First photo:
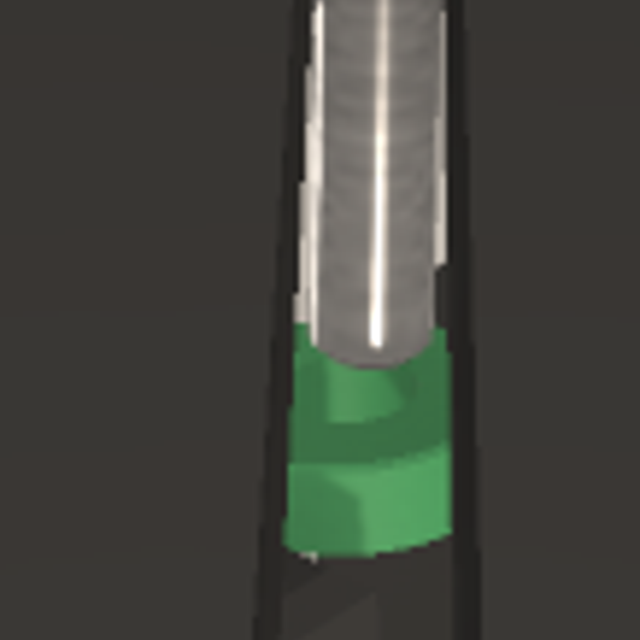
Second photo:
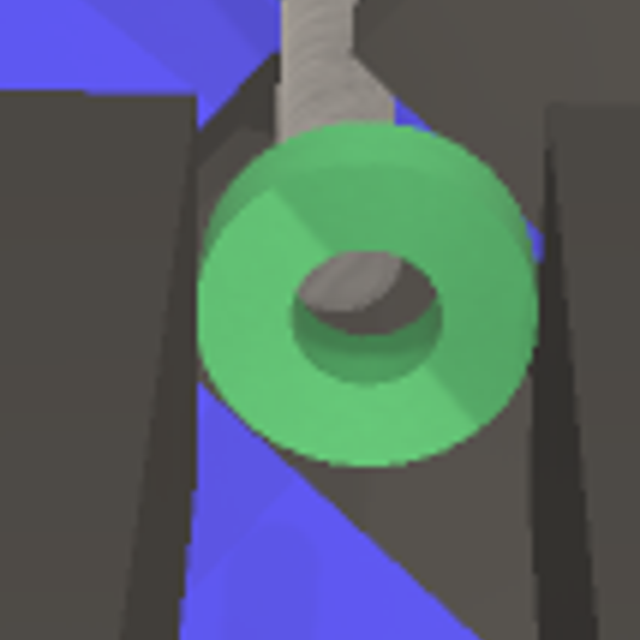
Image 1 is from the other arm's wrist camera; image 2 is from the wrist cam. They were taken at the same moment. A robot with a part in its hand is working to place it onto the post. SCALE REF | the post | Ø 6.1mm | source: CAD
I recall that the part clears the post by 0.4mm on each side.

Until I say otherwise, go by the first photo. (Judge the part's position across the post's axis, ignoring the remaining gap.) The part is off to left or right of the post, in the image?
Left
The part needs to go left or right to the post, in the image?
Right
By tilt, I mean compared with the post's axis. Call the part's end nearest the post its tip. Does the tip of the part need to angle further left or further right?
Further right
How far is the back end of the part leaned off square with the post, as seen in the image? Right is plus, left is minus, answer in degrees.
4°
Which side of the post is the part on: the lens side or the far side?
the lens side
